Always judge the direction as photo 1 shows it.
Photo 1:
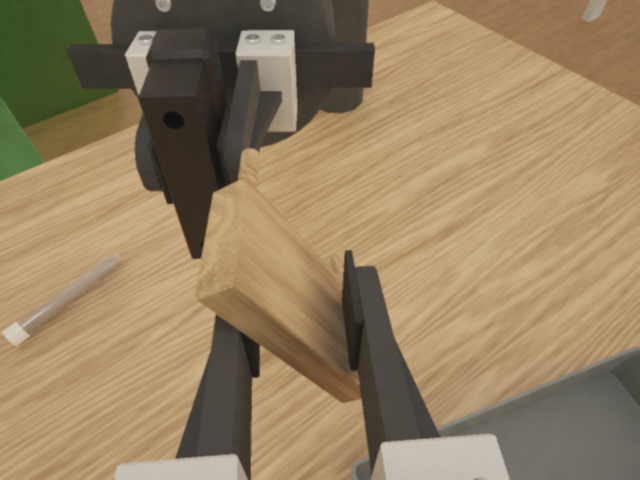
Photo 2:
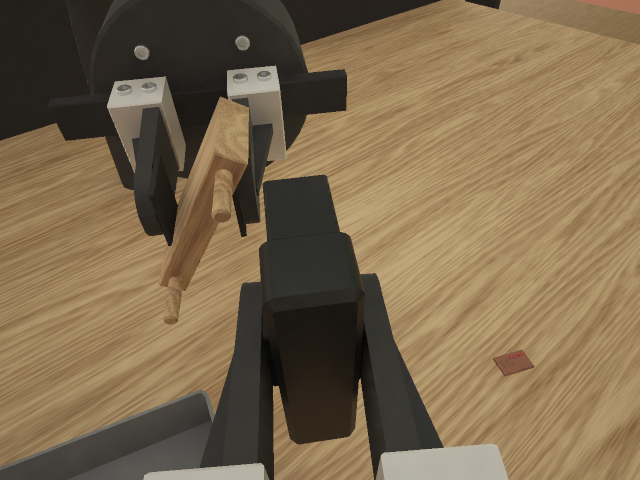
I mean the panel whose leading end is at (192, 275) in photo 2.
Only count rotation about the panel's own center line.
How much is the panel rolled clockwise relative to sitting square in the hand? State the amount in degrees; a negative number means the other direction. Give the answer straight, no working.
-29
